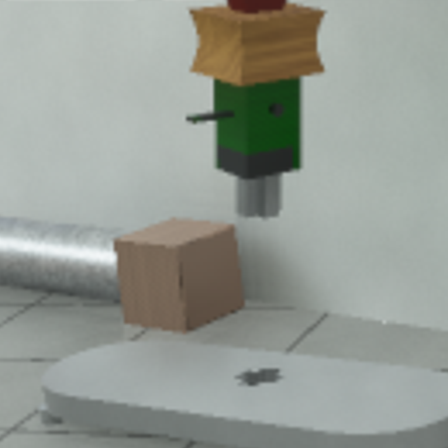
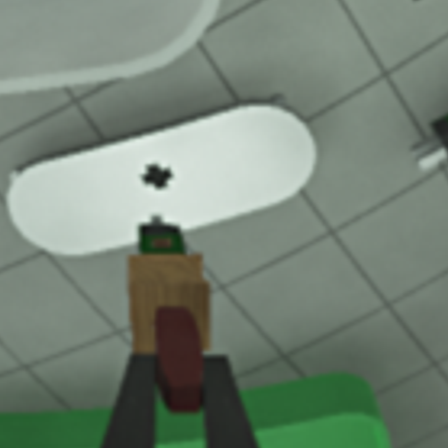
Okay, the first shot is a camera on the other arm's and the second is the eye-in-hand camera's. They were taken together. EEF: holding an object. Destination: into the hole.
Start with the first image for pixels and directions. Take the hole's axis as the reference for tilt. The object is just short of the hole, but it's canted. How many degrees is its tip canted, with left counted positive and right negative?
+5°
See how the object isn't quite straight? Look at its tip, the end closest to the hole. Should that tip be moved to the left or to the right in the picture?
Right
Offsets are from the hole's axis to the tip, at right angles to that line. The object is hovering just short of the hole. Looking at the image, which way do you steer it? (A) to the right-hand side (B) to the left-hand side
B
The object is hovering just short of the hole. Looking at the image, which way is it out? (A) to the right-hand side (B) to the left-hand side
A
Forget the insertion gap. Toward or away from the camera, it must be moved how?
Toward the camera
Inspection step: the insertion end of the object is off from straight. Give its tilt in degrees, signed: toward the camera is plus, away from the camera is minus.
-4°
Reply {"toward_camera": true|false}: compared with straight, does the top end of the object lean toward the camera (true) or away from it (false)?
{"toward_camera": true}
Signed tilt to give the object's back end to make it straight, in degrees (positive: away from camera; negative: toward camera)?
+4°
